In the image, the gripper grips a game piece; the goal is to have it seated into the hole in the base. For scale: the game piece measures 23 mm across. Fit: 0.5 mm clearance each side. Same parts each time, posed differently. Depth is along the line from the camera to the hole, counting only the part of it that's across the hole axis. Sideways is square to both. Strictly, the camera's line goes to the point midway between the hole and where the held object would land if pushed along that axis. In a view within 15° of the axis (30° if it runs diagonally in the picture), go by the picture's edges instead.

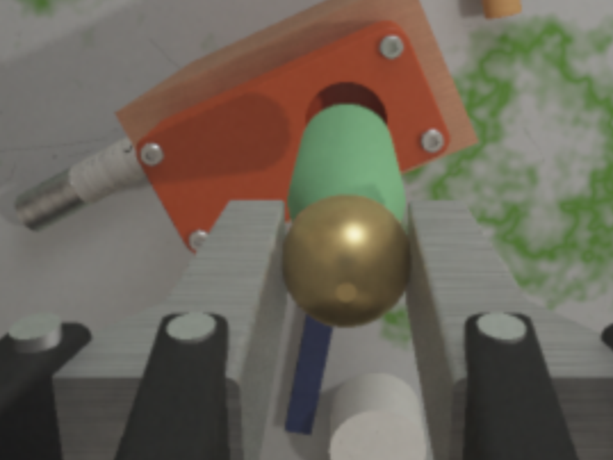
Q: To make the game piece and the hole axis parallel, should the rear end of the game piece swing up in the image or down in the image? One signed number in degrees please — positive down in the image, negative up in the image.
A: 0.0
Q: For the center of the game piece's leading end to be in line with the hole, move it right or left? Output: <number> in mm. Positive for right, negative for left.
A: 0
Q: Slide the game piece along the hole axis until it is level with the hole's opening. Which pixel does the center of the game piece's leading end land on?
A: [346, 122]
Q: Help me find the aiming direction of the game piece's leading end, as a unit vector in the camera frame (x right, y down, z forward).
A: [0.00, -0.26, 0.97]

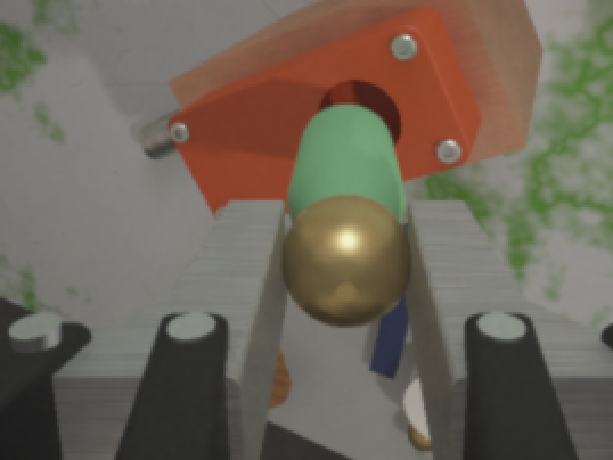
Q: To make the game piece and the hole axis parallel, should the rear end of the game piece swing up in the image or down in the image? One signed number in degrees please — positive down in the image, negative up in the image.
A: 8.6
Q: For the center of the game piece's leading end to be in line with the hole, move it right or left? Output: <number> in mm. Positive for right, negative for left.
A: -2
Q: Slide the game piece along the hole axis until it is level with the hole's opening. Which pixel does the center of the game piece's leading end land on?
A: [365, 124]
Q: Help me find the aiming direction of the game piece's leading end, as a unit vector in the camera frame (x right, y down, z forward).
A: [0.00, -0.26, 0.97]

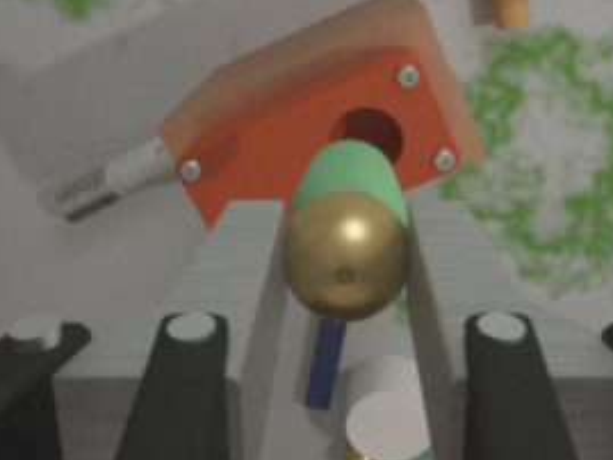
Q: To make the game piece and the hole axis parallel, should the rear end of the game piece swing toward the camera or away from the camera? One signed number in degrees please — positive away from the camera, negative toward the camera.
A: 12.3
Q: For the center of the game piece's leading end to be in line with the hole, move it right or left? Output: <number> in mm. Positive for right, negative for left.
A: 5
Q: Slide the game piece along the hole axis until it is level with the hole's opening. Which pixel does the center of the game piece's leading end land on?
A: [352, 132]
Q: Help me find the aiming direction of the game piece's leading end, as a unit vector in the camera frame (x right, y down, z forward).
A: [0.02, -0.09, 1.00]

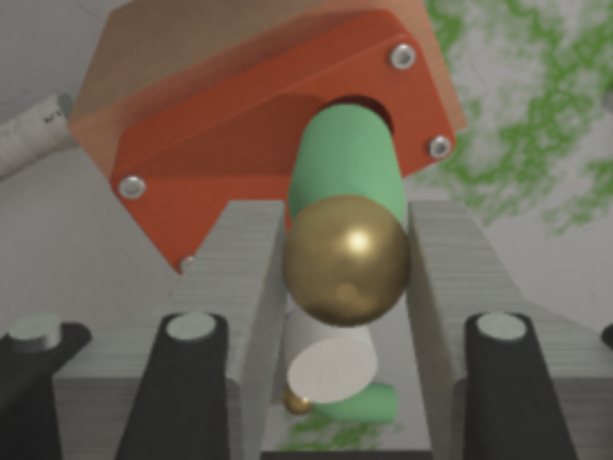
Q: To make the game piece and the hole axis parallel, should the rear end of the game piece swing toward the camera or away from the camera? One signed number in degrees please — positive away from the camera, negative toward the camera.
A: 16.6
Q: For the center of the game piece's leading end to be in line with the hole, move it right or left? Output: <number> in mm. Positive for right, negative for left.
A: 2
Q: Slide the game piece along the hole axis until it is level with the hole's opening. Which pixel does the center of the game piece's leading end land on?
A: [338, 129]
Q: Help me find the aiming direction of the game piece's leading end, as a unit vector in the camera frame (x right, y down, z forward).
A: [0.00, -0.26, 0.97]

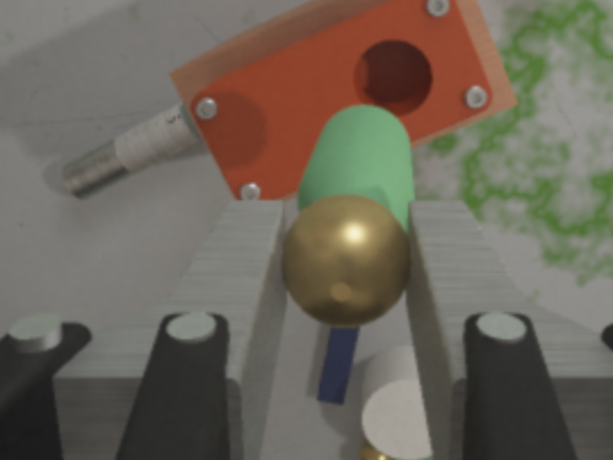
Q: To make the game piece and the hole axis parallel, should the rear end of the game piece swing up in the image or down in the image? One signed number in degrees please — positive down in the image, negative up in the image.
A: 0.1
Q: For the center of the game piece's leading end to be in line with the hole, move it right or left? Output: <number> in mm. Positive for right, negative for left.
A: 8
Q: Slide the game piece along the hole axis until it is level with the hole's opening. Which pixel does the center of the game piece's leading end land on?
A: [364, 114]
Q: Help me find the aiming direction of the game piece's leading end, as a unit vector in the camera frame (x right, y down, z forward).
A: [0.07, -0.25, 0.96]

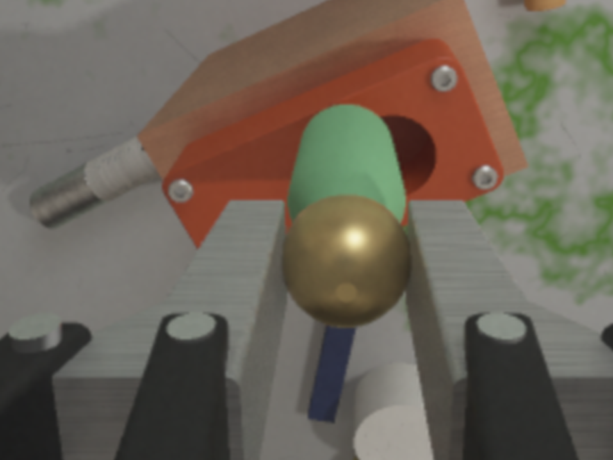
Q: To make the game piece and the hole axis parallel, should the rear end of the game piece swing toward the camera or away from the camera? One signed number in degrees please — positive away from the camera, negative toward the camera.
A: 5.3
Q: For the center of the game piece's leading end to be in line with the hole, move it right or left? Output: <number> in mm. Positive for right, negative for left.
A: 11
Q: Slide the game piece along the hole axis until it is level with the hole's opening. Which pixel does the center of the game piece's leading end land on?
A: [346, 135]
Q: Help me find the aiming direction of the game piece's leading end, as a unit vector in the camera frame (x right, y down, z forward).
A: [0.00, -0.26, 0.97]

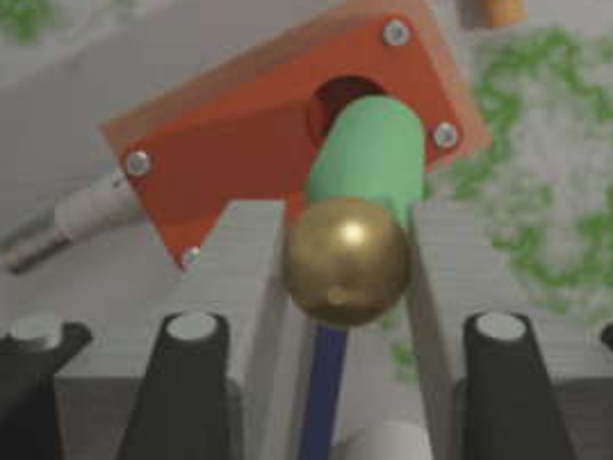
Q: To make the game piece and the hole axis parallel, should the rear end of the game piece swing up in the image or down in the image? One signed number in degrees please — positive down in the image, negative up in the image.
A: -7.6
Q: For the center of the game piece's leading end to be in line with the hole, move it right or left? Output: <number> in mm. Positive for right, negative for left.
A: -7
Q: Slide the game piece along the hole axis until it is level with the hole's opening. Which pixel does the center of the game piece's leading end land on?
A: [374, 131]
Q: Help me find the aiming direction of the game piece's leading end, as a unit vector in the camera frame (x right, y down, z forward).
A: [0.13, -0.29, 0.95]
